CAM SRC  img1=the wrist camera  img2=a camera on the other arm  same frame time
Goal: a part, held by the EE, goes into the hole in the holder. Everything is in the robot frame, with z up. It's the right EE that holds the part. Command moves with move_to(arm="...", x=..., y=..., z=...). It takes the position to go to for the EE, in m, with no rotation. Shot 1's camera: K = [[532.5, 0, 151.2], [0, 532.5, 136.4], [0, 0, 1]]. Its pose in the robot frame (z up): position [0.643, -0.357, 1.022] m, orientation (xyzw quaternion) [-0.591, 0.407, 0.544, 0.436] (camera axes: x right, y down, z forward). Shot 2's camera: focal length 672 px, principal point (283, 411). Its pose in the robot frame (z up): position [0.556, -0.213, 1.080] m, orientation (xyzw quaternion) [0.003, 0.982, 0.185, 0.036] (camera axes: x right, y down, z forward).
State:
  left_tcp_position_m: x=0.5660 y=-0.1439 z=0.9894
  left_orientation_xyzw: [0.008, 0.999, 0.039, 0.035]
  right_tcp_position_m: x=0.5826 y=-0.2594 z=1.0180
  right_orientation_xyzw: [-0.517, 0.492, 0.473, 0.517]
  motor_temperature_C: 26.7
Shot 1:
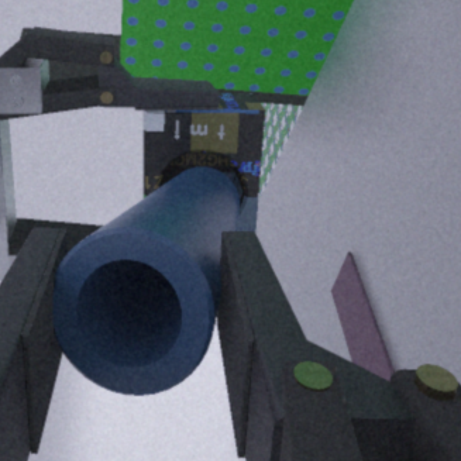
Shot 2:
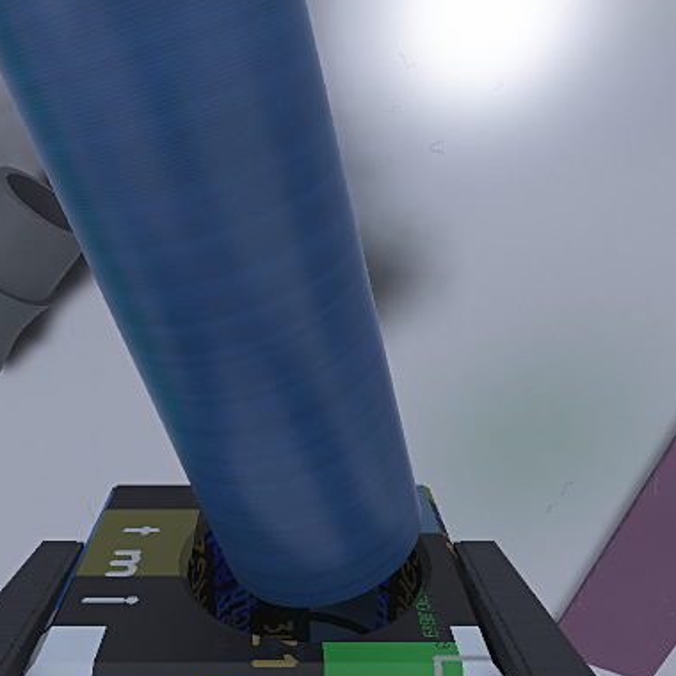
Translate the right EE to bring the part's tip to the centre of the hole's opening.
move_to(arm="right", x=0.5852, y=-0.2545, z=1.0181)
